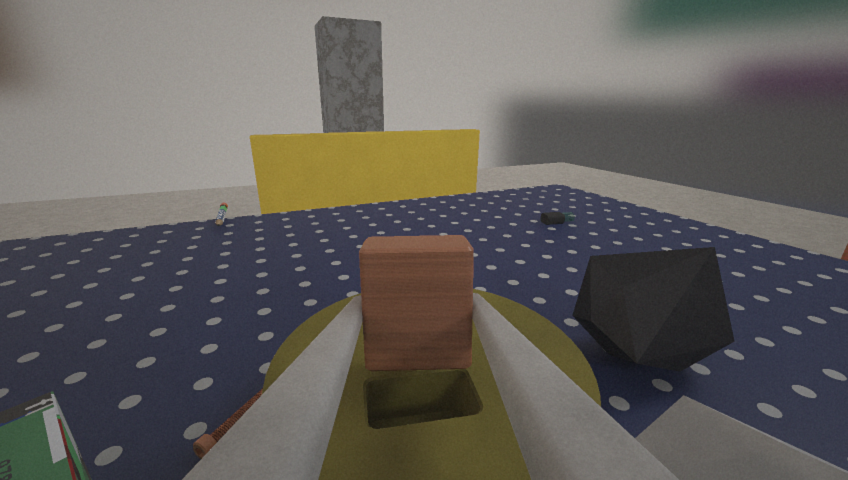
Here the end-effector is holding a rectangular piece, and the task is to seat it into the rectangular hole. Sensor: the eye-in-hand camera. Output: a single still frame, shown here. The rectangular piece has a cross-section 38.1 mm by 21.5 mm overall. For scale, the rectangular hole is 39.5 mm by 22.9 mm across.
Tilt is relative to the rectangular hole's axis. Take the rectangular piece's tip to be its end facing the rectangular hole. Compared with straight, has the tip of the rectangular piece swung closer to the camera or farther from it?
closer
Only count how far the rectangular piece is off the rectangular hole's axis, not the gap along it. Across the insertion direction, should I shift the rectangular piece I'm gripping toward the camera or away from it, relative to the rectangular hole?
I should shift it toward the camera.
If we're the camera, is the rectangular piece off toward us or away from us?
away from us
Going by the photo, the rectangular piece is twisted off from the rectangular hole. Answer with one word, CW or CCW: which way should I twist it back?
CCW
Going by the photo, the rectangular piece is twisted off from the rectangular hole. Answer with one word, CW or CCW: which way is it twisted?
CW
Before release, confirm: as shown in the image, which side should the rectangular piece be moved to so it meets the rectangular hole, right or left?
Right
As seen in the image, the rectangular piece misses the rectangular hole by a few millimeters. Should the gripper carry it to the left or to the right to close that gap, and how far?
To the right, 1 mm
